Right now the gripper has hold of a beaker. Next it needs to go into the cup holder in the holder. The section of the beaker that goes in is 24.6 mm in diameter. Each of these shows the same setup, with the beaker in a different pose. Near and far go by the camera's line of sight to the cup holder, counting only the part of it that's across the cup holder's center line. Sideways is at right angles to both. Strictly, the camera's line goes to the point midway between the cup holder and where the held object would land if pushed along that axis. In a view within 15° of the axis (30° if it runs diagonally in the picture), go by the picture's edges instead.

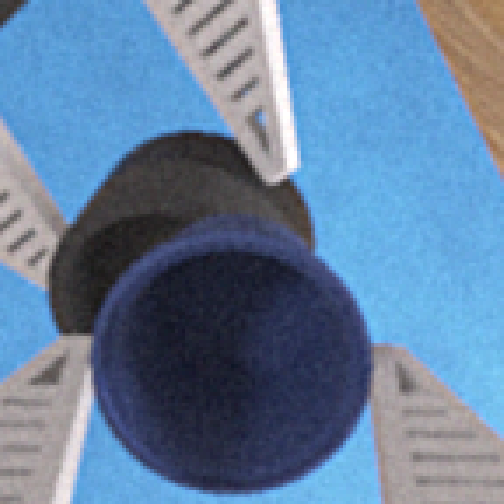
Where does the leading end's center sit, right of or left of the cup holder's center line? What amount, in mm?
right, 8.3 mm
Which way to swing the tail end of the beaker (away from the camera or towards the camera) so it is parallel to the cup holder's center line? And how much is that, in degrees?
away, 16°
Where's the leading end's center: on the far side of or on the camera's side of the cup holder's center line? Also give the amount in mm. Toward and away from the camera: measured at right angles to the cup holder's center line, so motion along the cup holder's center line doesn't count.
camera's side, 9.6 mm
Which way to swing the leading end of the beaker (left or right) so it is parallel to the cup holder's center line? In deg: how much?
right, 4°
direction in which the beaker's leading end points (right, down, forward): [-0.04, -0.36, 0.93]

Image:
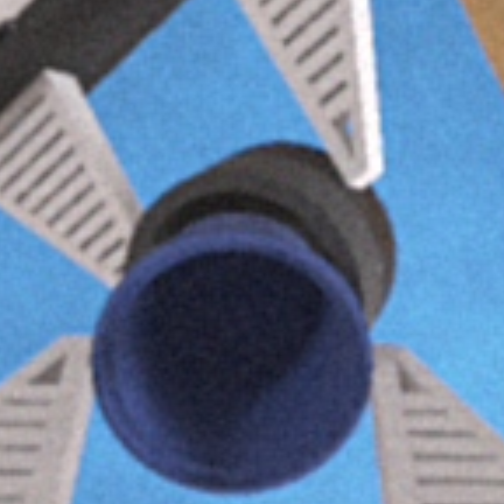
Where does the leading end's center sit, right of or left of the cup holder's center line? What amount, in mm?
right, 2.2 mm
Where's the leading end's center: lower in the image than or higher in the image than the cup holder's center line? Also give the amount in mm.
higher, 1.8 mm
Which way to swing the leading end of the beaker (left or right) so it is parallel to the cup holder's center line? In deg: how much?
right, 18°
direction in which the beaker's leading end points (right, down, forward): [-0.04, -0.36, 0.93]

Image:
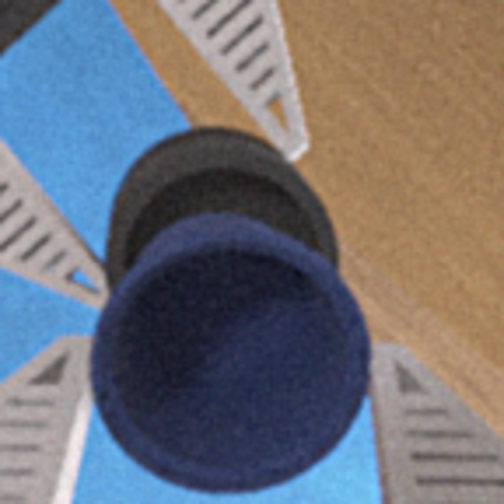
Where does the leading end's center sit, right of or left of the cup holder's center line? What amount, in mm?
left, 2.0 mm
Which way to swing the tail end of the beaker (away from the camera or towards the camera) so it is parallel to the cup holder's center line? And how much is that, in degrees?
0°
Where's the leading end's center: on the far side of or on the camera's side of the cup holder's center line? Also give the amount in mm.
camera's side, 1.4 mm
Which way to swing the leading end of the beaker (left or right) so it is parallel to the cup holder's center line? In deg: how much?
0°
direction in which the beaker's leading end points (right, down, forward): [-0.15, -0.35, 0.92]

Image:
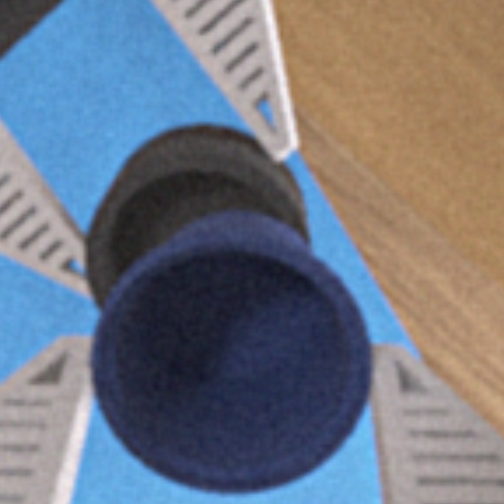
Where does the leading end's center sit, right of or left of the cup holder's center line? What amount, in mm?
right, 6.4 mm
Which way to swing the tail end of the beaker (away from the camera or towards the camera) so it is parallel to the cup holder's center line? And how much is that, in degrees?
away, 2°
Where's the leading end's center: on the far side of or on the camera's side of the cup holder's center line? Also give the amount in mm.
camera's side, 4.4 mm
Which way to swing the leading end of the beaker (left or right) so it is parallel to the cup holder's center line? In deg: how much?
0°
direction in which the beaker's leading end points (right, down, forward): [-0.04, -0.37, 0.93]

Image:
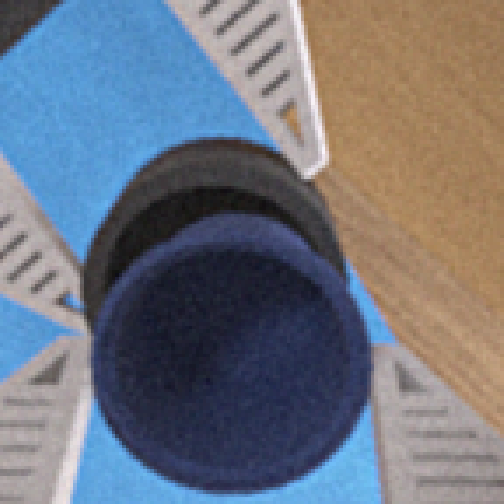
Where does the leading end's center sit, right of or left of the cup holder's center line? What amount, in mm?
right, 3.0 mm
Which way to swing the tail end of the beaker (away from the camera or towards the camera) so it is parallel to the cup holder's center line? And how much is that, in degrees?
0°
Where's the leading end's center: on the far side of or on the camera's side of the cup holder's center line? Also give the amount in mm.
far side, 0.1 mm
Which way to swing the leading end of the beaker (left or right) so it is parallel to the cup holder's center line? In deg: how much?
0°
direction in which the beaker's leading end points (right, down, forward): [-0.04, -0.35, 0.94]

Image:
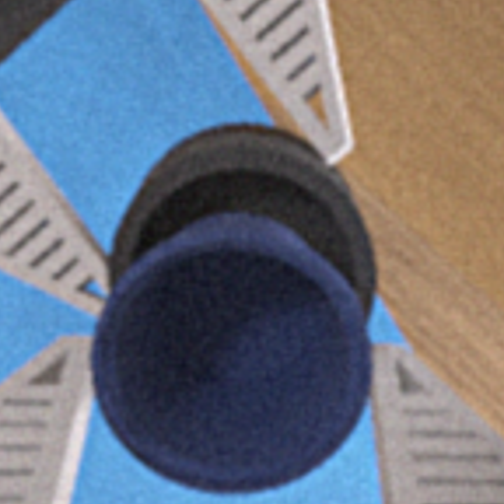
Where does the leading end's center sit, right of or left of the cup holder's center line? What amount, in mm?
left, 0.7 mm
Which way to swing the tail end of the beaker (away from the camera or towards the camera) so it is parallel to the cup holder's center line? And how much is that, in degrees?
0°
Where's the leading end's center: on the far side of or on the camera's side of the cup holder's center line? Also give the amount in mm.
far side, 2.7 mm
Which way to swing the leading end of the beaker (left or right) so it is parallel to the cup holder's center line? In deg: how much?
0°
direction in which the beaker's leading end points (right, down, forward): [-0.04, -0.35, 0.93]

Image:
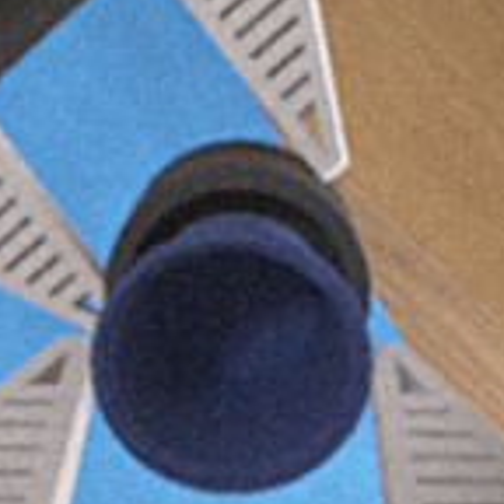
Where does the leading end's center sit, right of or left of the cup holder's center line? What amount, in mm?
0.0 mm
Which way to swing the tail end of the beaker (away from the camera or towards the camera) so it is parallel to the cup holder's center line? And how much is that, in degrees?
0°
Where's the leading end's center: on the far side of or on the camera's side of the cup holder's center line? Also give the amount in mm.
0.0 mm
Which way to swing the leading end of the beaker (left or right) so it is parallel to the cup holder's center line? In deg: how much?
0°
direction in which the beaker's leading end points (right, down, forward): [-0.04, -0.36, 0.93]

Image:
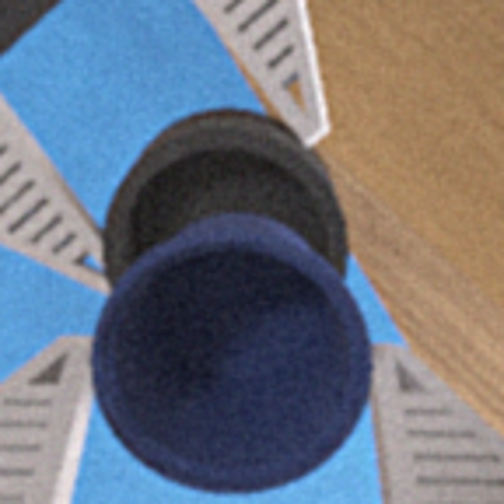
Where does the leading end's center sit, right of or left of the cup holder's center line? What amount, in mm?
right, 2.4 mm
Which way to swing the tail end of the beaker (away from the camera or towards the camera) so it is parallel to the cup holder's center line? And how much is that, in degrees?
0°
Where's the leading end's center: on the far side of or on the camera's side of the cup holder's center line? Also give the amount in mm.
far side, 2.9 mm
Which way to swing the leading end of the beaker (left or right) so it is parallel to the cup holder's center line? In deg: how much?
0°
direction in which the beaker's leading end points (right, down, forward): [-0.04, -0.36, 0.93]
